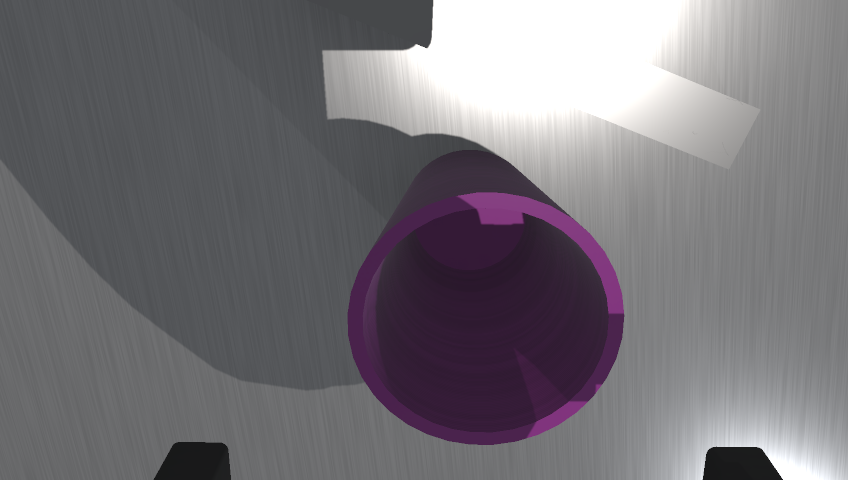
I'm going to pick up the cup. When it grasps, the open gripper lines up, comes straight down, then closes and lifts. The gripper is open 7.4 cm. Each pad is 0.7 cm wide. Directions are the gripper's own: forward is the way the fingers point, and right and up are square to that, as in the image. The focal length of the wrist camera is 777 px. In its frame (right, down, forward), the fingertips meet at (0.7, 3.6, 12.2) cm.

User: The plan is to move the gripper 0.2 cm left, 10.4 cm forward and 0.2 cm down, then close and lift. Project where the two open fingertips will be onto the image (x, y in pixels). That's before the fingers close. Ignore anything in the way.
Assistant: (315, 256) and (575, 258)

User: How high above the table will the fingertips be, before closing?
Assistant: 4.3 cm

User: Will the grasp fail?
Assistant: Yes

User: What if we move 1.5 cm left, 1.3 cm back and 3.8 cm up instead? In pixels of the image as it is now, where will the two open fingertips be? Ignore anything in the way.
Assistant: (61, 268) and (647, 272)

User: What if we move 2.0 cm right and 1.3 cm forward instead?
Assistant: (363, 425) and (792, 428)

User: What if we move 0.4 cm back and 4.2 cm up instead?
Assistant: (200, 225) and (747, 228)

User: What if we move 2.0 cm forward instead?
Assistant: (257, 404) and (666, 408)

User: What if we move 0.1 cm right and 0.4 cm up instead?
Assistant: (237, 449) and (713, 453)

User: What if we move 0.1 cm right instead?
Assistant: (237, 469) and (709, 473)

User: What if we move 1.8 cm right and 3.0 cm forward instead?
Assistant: (360, 376) and (743, 379)

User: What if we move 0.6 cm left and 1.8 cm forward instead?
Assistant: (222, 410) and (637, 413)
